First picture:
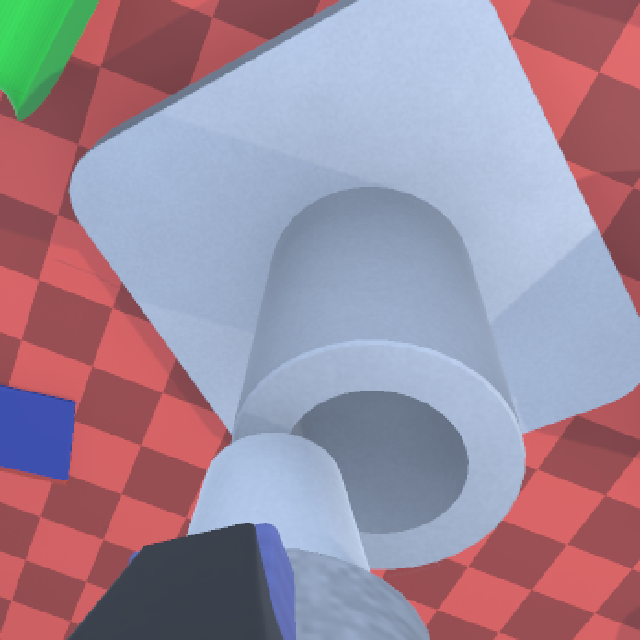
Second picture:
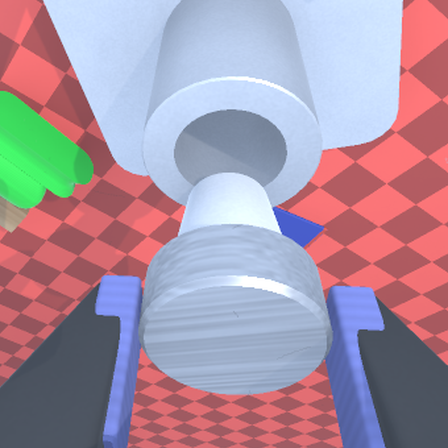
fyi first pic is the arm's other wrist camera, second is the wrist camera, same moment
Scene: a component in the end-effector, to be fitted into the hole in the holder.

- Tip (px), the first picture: (273, 488)
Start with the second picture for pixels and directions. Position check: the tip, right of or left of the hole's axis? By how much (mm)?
Left, 0.6 mm
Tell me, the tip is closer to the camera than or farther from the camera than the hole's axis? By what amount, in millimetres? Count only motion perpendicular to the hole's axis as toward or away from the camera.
Farther, 13.0 mm
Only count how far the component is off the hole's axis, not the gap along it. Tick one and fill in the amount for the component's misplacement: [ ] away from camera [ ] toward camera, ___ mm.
Away from camera, 13.0 mm
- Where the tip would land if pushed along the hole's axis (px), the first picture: (274, 482)
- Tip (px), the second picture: (227, 204)
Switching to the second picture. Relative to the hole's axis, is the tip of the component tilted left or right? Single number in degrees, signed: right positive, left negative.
-1
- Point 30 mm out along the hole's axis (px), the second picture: (231, 279)
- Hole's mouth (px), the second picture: (229, 155)
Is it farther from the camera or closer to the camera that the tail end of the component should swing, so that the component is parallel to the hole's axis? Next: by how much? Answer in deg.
Farther, 6°
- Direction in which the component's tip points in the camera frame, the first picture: [0.00, -0.37, 0.93]
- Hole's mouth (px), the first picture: (374, 465)
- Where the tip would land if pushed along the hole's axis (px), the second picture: (227, 201)
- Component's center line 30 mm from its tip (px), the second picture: (232, 319)
